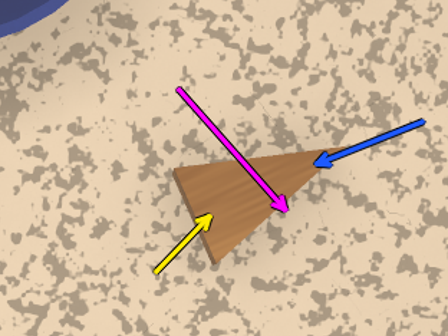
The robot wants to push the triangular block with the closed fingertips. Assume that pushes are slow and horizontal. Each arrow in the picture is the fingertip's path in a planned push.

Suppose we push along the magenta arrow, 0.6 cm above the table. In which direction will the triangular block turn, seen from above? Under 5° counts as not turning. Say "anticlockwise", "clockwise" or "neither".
clockwise
